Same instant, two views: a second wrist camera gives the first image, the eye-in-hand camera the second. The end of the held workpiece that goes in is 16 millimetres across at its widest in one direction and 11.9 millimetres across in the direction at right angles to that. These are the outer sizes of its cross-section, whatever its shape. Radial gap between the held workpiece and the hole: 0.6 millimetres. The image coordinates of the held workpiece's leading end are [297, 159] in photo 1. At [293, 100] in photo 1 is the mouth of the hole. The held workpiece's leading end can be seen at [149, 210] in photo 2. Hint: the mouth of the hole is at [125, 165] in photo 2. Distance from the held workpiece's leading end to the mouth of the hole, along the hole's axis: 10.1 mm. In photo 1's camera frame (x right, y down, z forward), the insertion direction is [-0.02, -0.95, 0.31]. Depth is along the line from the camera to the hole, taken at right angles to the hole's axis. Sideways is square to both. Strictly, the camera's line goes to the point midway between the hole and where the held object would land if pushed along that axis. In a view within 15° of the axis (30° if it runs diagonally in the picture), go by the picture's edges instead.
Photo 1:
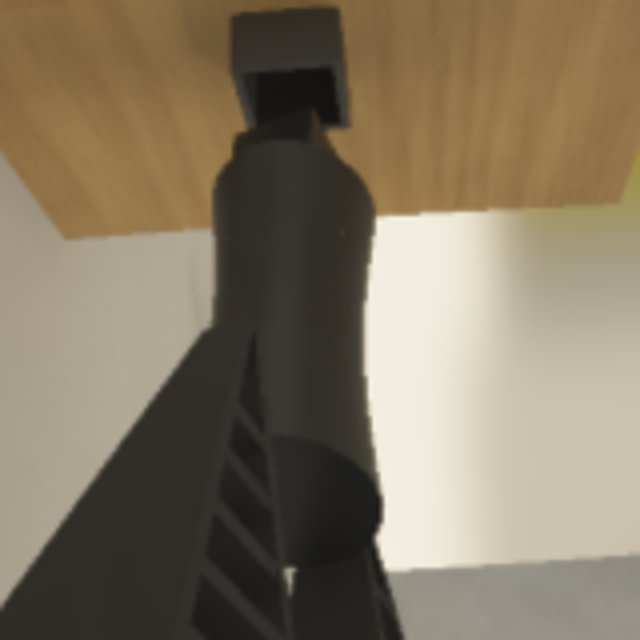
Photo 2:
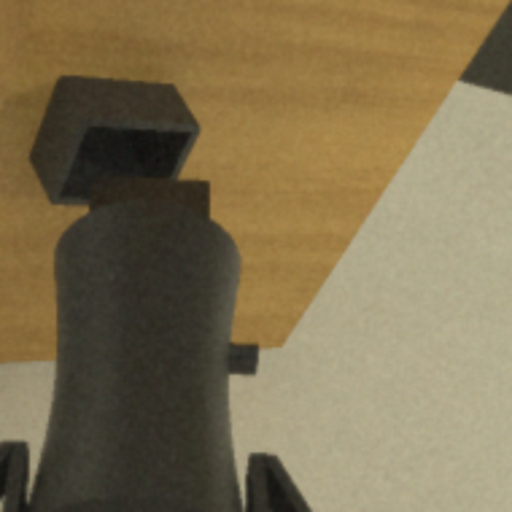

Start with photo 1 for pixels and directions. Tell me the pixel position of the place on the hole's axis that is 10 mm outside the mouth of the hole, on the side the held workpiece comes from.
[295, 160]
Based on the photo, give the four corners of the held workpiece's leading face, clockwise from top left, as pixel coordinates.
[237, 133], [311, 106], [354, 185], [284, 209]
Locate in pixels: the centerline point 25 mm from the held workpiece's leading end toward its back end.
[291, 280]
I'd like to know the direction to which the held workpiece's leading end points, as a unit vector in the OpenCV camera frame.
[0.04, -0.73, 0.68]
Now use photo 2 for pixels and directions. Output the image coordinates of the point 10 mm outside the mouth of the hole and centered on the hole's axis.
[151, 212]
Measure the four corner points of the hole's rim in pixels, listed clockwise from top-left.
[87, 125], [192, 132], [159, 200], [58, 198]
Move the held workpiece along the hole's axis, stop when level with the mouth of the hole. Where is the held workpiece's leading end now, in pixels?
[123, 163]
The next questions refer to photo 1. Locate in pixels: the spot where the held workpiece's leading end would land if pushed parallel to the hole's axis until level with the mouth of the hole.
[295, 98]
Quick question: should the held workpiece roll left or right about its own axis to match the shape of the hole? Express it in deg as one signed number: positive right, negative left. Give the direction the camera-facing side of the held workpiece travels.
+19
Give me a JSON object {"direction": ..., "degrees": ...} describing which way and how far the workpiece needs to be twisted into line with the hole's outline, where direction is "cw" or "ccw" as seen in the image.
{"direction": "cw", "degrees": 19}
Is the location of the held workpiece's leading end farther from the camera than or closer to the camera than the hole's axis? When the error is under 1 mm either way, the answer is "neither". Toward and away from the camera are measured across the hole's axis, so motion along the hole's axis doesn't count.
neither
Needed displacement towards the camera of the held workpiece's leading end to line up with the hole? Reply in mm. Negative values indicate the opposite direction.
-0.5
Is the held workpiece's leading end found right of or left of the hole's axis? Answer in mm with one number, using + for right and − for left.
+0.3
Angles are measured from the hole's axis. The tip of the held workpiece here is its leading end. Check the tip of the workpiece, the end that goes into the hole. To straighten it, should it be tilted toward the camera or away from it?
Toward the camera
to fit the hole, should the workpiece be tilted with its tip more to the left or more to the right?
left
